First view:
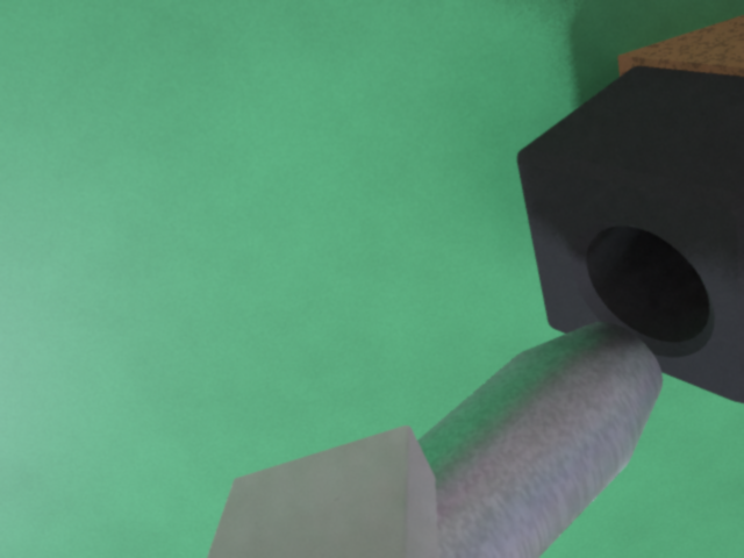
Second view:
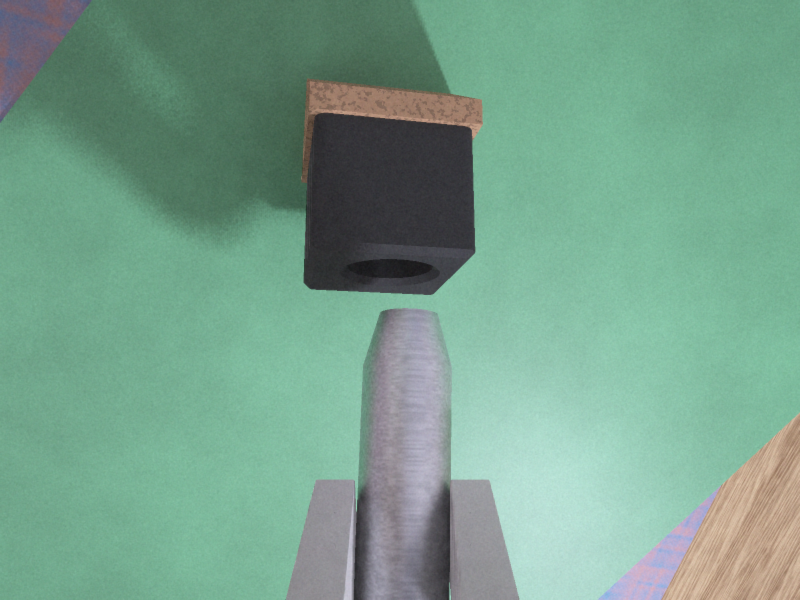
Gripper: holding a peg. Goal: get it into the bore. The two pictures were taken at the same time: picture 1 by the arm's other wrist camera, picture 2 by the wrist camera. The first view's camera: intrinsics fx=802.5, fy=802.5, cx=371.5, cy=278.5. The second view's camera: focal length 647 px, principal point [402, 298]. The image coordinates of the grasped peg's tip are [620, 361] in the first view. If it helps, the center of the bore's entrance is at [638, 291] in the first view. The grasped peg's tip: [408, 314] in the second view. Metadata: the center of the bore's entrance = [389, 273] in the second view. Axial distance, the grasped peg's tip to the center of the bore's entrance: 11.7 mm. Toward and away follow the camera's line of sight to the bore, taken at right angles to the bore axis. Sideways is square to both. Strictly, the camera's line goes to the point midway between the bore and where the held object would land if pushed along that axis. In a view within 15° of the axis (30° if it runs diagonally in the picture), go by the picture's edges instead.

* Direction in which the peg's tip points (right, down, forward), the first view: [0.73, -0.52, 0.44]
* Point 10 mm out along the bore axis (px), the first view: [601, 326]
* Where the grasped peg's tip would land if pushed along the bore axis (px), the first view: [662, 319]
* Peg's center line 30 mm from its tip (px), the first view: [492, 482]
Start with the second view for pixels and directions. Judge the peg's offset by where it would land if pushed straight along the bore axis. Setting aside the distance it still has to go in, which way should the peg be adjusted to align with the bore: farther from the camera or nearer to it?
Farther
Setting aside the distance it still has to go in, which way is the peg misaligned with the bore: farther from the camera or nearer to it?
Nearer
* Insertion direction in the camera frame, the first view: [0.72, -0.54, 0.43]
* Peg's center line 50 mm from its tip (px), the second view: [403, 521]
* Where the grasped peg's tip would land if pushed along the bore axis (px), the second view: [408, 270]
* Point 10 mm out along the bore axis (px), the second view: [389, 310]
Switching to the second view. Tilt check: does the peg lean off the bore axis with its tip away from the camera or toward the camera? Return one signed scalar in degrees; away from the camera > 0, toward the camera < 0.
0
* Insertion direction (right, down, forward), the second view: [0.00, -0.97, 0.23]
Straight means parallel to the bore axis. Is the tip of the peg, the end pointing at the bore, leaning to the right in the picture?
Yes
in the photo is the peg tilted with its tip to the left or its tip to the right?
right
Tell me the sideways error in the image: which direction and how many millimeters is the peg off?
Right, 4.9 mm
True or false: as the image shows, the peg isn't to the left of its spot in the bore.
True
